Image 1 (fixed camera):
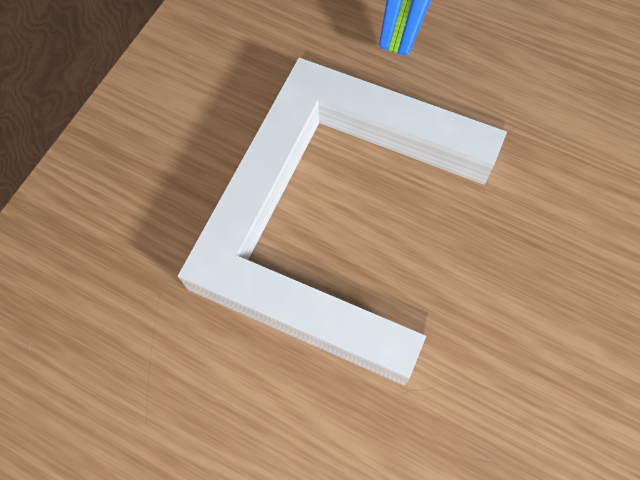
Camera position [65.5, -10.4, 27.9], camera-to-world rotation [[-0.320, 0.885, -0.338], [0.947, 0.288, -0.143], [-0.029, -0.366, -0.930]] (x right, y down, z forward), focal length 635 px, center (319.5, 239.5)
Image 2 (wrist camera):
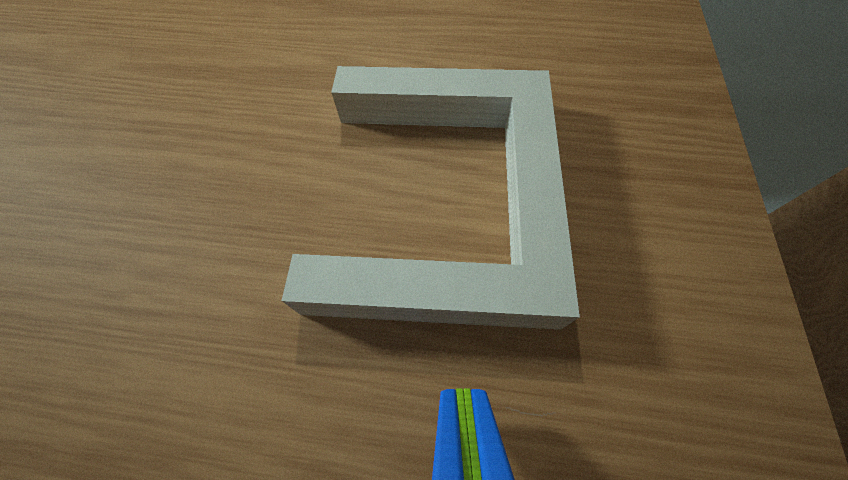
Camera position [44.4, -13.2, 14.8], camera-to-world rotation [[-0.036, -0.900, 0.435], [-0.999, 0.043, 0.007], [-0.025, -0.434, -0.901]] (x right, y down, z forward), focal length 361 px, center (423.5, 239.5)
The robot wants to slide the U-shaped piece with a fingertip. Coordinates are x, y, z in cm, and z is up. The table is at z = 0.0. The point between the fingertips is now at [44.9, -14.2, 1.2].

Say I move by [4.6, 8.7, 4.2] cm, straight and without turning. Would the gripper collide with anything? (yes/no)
no
